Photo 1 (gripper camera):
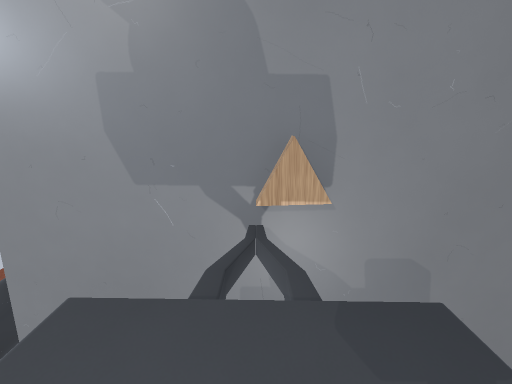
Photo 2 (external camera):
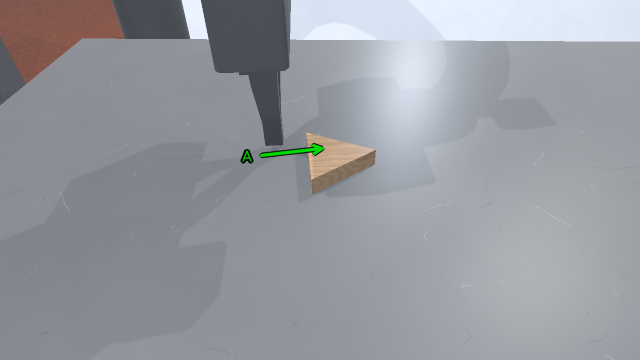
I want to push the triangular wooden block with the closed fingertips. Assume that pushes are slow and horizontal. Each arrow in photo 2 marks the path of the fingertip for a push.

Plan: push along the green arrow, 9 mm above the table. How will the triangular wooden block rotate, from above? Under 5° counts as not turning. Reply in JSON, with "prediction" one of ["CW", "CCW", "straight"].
{"prediction": "CW"}
